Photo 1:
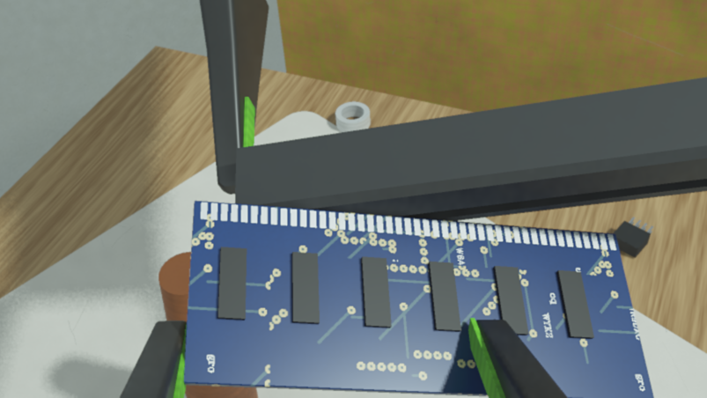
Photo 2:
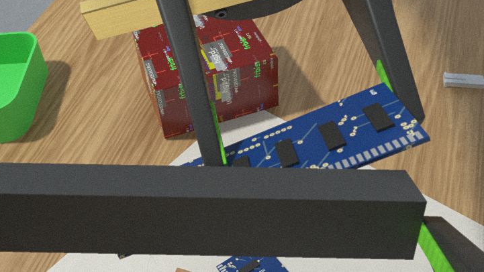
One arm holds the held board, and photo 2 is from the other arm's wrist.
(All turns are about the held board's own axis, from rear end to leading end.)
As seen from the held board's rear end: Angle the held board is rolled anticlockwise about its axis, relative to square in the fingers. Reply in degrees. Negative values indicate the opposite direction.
-11
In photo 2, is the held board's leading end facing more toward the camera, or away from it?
Toward
